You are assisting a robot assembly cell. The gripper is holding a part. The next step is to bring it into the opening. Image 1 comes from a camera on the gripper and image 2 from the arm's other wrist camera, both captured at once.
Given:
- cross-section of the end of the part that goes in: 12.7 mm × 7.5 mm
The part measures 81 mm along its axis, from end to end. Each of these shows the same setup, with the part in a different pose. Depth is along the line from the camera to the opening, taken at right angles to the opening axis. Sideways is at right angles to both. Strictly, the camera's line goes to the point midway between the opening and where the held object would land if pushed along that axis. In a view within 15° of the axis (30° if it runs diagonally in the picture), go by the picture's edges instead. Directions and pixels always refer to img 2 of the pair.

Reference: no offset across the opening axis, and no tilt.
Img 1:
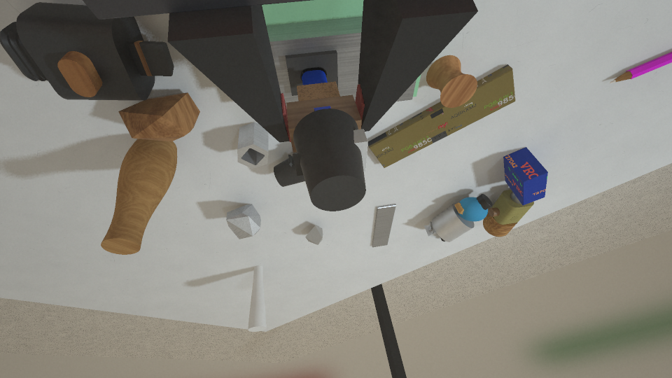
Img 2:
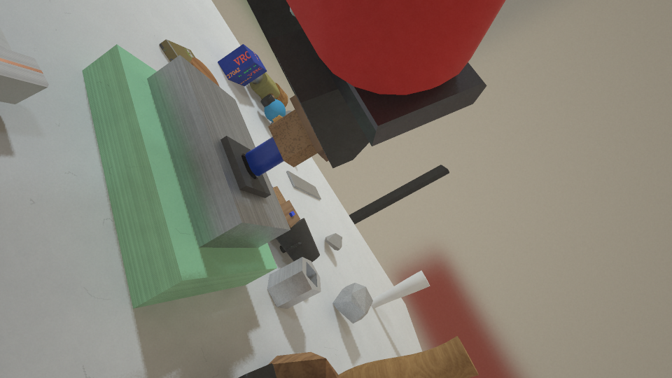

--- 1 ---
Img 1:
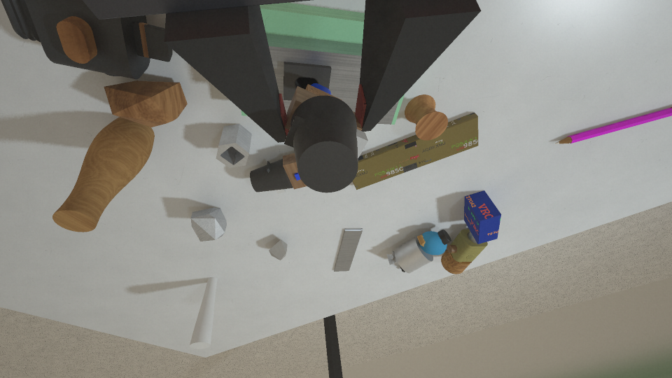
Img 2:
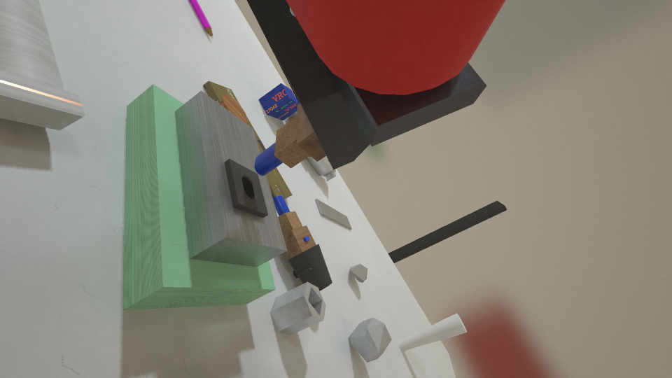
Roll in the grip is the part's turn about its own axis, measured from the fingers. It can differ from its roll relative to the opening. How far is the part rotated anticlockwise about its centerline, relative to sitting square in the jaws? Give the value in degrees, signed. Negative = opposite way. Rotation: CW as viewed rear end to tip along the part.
-30
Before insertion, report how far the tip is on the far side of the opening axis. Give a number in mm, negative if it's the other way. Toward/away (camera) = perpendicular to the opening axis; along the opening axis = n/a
4
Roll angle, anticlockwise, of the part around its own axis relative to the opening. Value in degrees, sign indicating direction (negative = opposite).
-19
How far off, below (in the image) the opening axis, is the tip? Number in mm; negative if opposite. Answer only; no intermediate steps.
-6

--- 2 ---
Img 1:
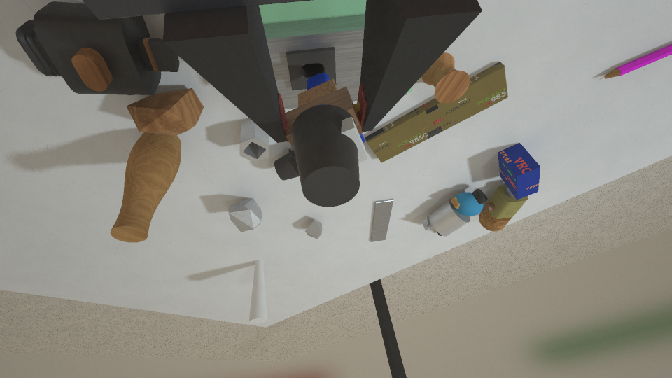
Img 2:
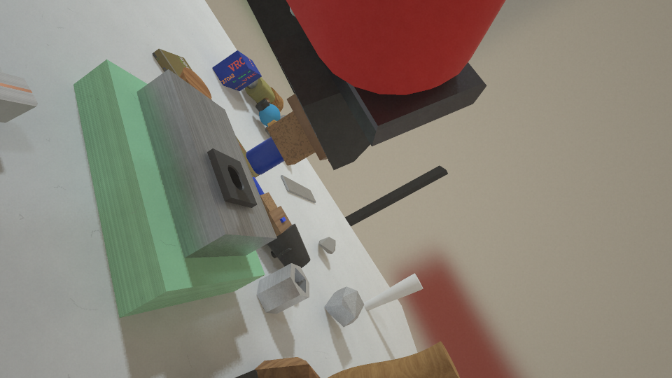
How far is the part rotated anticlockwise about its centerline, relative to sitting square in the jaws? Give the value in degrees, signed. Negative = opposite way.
20
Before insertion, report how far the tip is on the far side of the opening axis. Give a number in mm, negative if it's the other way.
1
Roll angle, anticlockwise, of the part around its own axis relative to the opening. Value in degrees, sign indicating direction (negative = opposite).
20
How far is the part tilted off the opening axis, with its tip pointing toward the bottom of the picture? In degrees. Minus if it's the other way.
0
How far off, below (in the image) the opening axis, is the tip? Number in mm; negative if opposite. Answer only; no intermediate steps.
-1

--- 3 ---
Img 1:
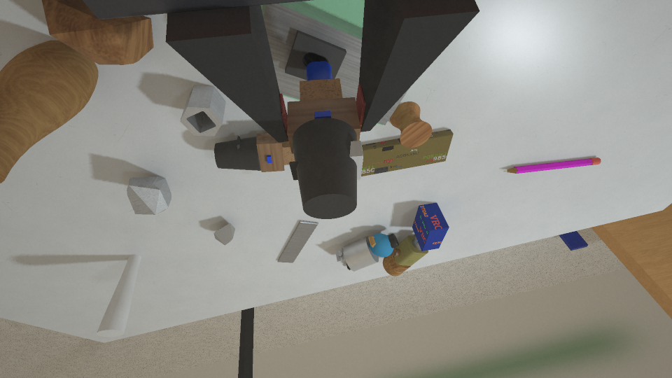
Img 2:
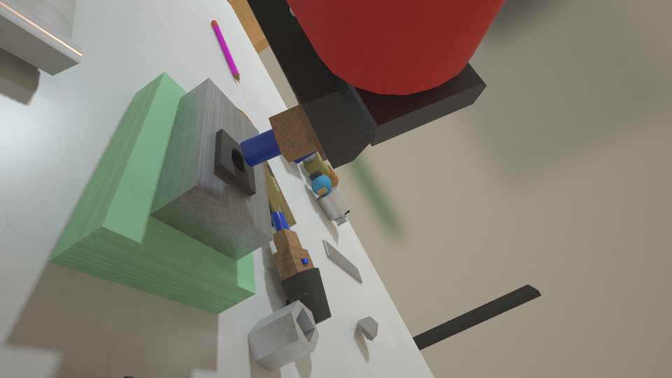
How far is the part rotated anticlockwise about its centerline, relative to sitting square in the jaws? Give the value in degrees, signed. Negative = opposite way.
0
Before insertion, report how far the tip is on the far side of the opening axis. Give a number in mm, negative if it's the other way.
1
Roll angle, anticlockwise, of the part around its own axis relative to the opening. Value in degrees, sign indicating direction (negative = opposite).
26
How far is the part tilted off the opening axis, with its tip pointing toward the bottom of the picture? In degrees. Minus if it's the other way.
-9
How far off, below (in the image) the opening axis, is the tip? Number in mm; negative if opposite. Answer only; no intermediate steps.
0

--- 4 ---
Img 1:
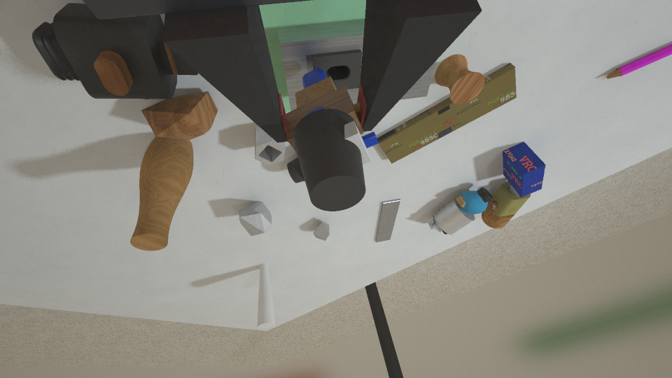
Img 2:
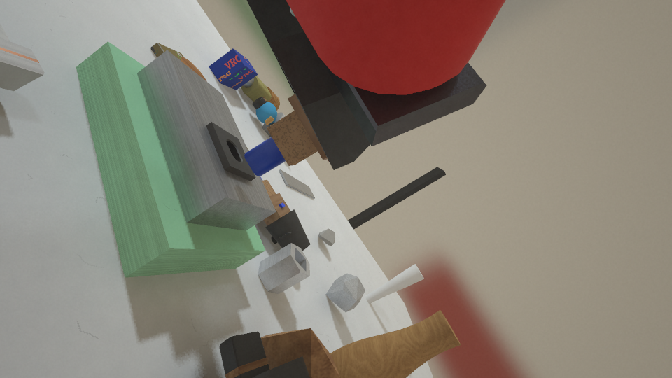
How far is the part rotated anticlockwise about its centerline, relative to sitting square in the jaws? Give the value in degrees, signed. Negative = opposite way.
21
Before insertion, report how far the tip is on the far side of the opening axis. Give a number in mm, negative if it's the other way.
-11
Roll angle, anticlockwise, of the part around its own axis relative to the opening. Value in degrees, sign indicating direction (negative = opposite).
22
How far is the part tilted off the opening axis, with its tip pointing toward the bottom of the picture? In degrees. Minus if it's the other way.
-2
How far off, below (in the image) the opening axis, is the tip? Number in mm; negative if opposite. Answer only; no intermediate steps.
10

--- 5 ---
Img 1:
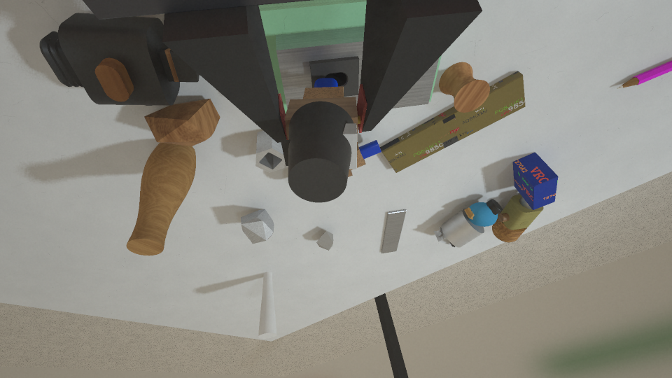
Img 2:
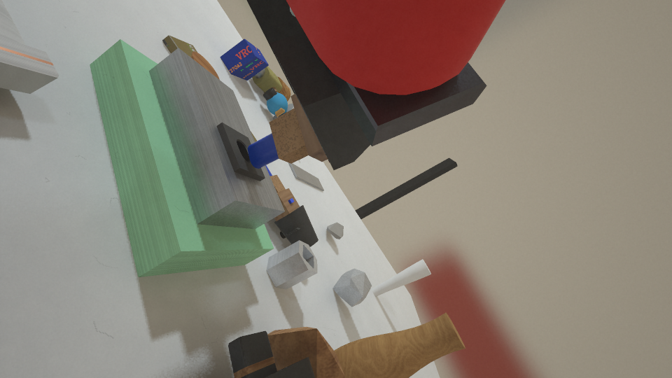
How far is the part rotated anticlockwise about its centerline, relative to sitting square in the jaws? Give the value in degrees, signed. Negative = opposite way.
0
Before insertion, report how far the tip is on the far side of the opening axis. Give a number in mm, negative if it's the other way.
-3
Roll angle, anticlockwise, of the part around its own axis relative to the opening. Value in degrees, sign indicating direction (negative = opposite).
0
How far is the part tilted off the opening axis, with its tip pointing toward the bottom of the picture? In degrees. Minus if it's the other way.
-4
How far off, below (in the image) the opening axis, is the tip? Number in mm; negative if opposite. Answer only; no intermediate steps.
5
